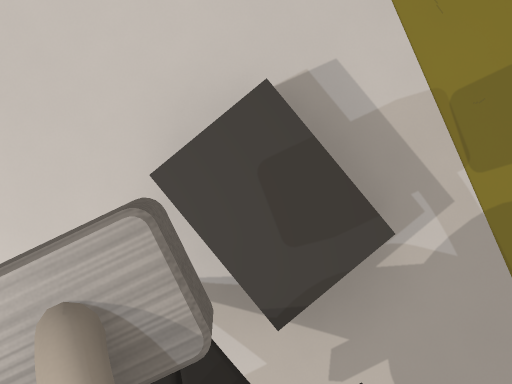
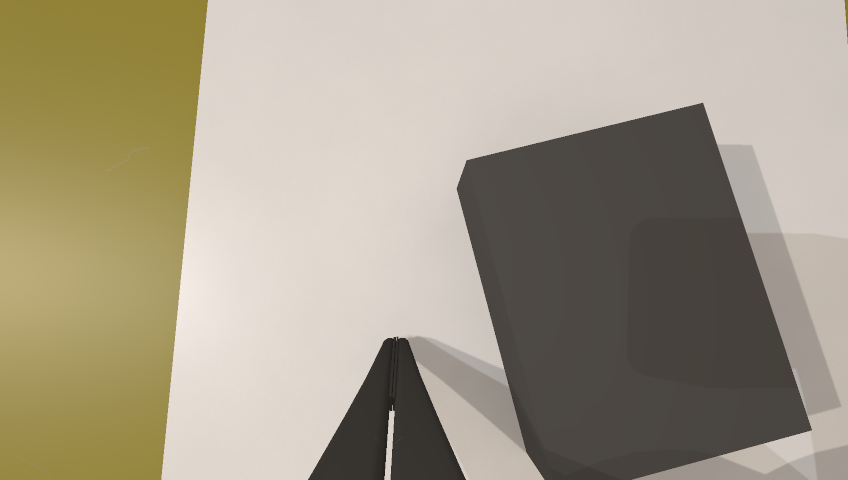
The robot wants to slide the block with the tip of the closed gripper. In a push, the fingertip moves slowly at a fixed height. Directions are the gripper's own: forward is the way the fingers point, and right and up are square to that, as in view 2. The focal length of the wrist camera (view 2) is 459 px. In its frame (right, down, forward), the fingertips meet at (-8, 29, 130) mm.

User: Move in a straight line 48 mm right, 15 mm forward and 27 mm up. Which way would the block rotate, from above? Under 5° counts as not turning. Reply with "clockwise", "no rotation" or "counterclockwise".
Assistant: clockwise

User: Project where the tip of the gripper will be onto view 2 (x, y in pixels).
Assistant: (559, 231)

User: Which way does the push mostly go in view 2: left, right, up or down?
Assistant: right

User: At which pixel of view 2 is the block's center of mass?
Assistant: (607, 291)

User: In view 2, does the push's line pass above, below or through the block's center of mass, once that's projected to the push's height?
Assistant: Above it

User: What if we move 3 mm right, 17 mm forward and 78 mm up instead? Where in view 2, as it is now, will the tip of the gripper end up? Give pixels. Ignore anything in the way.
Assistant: (402, 44)
